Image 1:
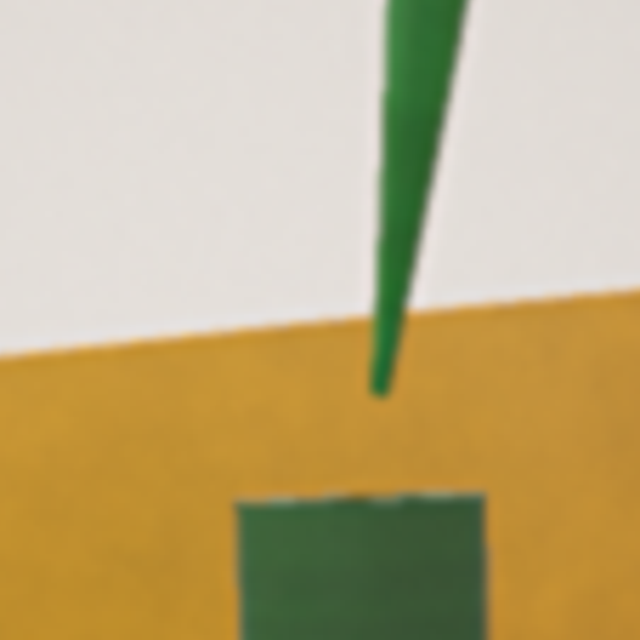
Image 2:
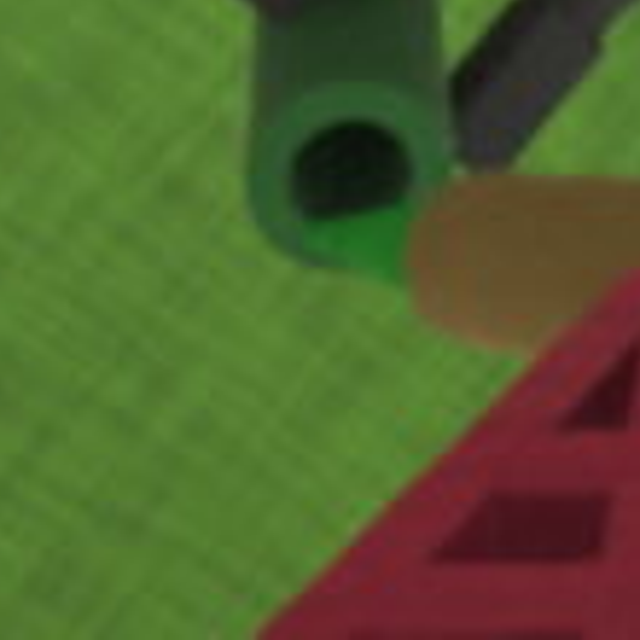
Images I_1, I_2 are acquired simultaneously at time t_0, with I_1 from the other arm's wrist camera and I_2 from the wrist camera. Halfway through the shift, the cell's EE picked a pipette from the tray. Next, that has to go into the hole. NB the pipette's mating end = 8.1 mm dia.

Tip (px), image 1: (379, 393)
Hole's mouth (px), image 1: (360, 497)
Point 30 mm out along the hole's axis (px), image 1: (339, 53)
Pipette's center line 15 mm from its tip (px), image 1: (406, 182)
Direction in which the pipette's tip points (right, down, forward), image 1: [-0.07, 0.88, 0.47]
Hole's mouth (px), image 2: (350, 177)
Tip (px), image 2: (315, 234)
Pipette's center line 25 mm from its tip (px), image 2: (393, 245)
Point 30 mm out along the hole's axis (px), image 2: (354, 404)
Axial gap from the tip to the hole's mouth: 6.9 mm
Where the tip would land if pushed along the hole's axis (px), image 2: (315, 187)
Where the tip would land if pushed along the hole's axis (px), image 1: (383, 495)

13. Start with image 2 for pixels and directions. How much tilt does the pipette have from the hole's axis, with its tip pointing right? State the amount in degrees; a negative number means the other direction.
-13

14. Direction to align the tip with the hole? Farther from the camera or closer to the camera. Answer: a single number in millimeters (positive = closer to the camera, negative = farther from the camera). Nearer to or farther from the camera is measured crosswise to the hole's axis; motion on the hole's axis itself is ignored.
+0.7

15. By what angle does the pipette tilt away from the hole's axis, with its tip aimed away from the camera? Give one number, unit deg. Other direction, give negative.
+28

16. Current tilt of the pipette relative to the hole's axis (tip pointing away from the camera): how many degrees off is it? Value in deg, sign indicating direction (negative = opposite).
+28

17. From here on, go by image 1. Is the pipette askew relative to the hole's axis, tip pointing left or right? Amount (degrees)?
9° left

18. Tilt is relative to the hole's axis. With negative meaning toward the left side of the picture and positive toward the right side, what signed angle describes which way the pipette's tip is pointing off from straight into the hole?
-9°
